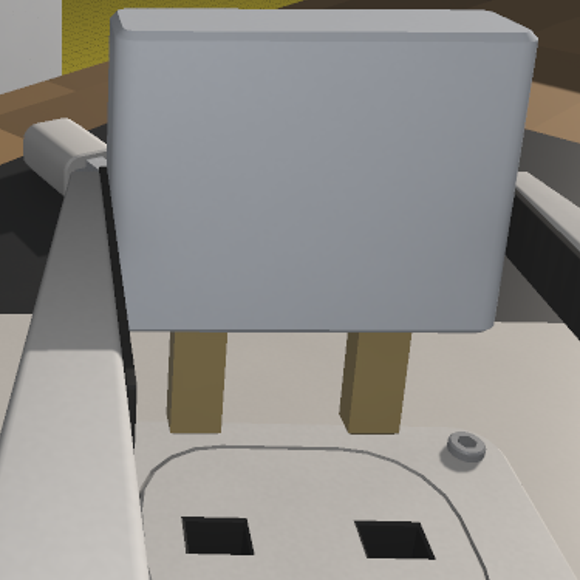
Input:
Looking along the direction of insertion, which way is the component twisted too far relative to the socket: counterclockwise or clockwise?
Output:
counterclockwise

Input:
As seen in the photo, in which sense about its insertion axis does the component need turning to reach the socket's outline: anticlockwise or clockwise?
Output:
clockwise

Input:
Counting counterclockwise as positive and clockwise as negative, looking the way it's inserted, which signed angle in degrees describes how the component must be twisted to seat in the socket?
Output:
-2°

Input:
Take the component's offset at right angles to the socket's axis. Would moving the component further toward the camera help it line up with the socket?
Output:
Yes

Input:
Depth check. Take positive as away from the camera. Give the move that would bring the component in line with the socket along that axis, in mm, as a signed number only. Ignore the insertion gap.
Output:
-4.1

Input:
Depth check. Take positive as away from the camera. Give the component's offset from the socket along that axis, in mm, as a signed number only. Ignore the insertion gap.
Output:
+4.1

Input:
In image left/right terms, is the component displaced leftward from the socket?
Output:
Yes

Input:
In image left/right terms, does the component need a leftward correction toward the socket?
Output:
No

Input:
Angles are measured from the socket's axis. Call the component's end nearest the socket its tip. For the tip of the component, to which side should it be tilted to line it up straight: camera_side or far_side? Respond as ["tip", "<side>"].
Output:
["tip", "far_side"]

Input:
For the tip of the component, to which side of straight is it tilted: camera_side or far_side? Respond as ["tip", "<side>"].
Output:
["tip", "camera_side"]
